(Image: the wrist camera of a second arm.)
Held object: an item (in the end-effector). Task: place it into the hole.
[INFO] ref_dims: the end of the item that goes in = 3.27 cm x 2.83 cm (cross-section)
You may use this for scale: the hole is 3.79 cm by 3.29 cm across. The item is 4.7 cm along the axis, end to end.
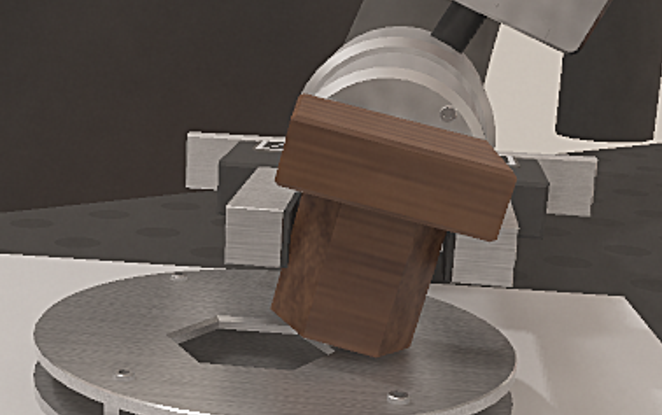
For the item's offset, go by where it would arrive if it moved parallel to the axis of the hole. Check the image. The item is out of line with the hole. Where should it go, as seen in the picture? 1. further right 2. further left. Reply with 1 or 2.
2
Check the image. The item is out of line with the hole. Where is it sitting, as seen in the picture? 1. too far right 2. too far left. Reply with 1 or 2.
1
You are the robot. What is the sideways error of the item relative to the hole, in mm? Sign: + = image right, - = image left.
+19.4 mm
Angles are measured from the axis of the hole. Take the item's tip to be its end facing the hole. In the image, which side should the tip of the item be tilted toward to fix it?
Right
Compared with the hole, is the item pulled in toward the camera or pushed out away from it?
Pushed out
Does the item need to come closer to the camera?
Yes.
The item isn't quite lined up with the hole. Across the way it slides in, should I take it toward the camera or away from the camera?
toward
